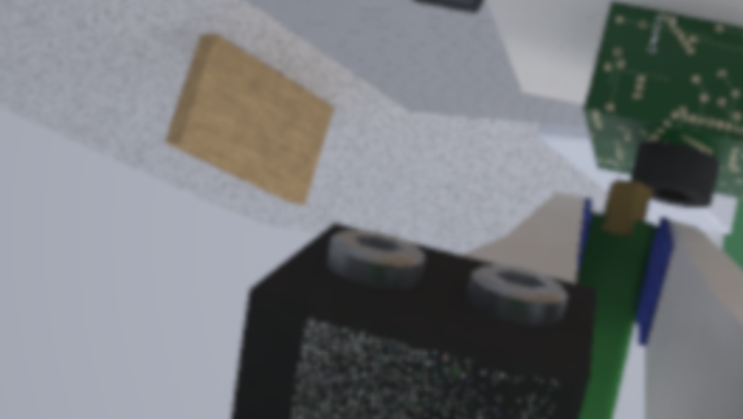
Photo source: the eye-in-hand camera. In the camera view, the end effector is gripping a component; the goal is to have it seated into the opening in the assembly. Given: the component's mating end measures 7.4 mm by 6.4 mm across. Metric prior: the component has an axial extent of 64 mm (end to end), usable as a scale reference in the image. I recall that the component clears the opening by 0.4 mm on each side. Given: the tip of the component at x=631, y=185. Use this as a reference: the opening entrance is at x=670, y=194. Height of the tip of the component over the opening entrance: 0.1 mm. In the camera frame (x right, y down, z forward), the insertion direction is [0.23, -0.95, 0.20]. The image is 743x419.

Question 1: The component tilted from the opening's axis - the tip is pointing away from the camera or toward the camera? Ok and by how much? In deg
0 deg
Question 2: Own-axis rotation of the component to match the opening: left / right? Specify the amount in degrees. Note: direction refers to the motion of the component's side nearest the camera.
Can't tell exactly from this view: probably between 2 deg right and 32 deg right. A closer look or another angle would help.
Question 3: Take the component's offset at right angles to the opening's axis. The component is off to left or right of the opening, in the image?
Left
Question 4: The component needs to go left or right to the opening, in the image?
Right
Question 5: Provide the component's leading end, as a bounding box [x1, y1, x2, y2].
[611, 178, 651, 192]
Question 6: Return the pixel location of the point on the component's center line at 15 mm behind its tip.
x=610, y=272
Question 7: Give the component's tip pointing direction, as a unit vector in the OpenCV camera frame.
[0.23, -0.95, 0.20]
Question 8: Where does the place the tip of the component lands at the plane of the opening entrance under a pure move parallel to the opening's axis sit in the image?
x=631, y=185
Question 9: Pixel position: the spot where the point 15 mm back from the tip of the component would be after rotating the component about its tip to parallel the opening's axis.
x=610, y=272
